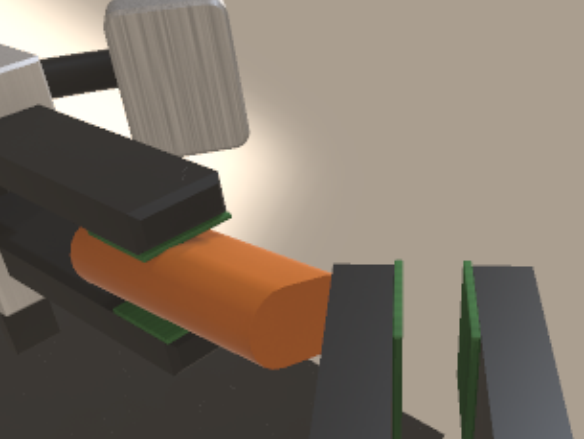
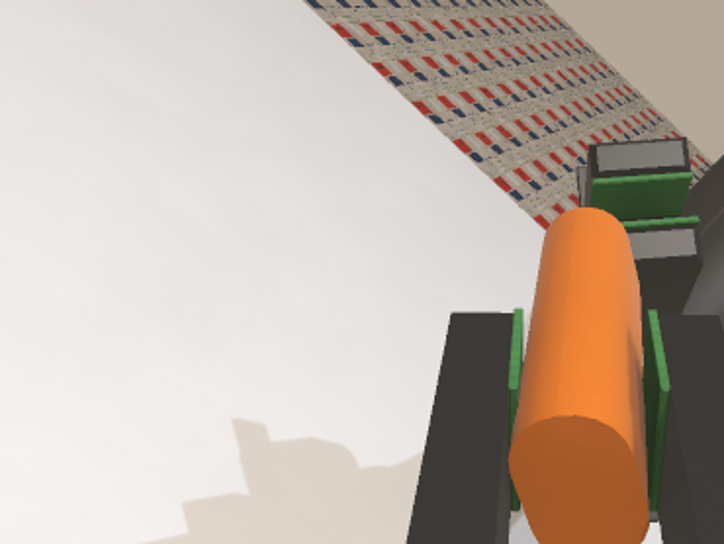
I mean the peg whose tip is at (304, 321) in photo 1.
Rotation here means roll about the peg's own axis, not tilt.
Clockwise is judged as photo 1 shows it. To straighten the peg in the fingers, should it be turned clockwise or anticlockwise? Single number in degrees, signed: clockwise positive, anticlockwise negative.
-15

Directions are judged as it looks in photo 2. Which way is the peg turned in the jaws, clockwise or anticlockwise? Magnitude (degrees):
anticlockwise, 15°
